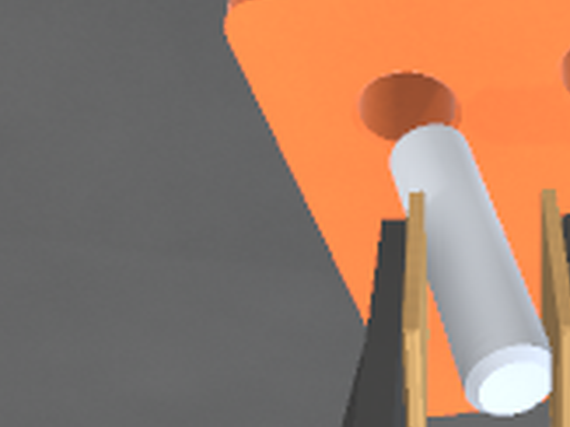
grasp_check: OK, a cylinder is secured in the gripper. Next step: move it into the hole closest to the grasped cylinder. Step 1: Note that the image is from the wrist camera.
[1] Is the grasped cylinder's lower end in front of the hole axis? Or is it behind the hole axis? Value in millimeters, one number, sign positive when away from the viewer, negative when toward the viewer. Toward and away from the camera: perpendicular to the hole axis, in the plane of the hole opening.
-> -0.3
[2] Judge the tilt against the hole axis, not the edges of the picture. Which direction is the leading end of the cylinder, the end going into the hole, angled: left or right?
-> left
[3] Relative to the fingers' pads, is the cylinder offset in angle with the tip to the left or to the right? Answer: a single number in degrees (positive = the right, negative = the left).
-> -12.9
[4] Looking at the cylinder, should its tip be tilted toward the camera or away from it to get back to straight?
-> toward
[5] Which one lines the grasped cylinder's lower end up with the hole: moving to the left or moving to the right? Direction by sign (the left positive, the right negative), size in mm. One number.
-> 2.5
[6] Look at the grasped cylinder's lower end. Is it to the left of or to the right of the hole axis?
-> right
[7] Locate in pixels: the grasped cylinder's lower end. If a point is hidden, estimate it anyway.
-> [427, 151]
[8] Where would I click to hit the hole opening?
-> [406, 113]
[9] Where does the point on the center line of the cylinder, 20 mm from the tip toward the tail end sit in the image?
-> [468, 262]
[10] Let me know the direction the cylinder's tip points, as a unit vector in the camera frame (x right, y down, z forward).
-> [-0.24, -0.62, 0.75]
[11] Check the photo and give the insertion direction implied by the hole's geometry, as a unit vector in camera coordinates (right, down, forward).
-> [-0.02, -0.73, 0.68]
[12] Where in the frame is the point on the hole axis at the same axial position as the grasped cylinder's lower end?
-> [406, 153]
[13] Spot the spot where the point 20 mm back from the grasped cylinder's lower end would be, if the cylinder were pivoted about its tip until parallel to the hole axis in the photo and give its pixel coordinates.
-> [427, 283]
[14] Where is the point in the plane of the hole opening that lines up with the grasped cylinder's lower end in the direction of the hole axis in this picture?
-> [427, 111]
